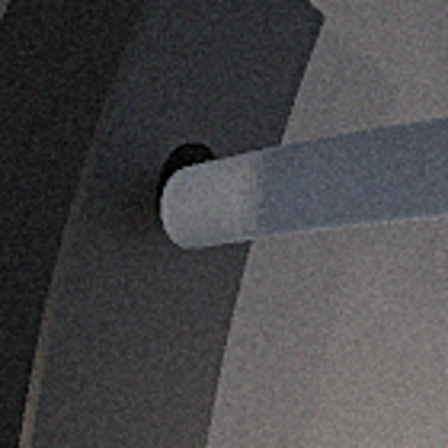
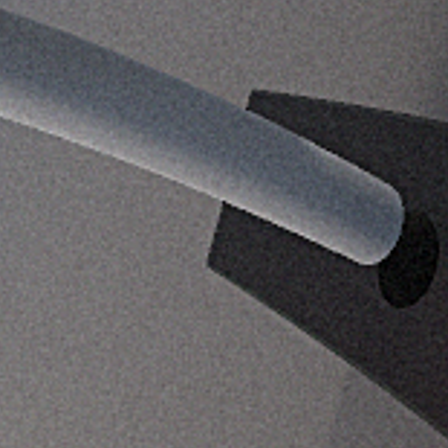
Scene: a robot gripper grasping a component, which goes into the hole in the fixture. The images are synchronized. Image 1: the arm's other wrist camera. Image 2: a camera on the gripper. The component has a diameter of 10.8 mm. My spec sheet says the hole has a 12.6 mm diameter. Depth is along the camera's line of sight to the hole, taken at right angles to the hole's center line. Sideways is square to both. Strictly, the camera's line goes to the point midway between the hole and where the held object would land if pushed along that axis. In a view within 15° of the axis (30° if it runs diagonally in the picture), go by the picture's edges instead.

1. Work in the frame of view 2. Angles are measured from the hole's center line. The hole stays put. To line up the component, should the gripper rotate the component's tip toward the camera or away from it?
Rotate the tip 5.4° toward the camera.

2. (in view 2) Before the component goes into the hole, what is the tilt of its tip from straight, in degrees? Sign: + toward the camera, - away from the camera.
-5.4°

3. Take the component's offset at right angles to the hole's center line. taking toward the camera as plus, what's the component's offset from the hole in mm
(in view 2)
-3.6 mm

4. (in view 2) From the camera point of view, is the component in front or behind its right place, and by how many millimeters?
Behind, 3.6 mm

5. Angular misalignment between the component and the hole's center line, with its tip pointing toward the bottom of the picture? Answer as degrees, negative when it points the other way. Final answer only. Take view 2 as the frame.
+4.3
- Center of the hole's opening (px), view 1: [190, 187]
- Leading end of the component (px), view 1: [192, 207]
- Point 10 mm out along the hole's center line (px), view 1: [239, 186]
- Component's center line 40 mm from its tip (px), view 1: [431, 169]
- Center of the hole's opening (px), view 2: [407, 259]
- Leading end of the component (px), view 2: [373, 223]
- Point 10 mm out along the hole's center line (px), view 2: [353, 238]
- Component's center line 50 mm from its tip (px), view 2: [47, 78]
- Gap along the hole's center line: 4.6 mm
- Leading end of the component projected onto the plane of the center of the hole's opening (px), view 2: [397, 233]
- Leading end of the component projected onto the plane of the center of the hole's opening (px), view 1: [170, 207]
